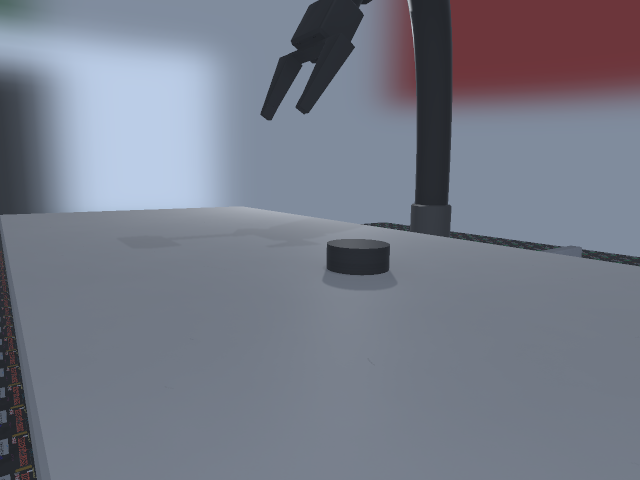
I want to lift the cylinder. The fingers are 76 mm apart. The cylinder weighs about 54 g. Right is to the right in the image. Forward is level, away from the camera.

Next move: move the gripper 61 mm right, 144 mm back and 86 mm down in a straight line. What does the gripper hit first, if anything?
Nothing
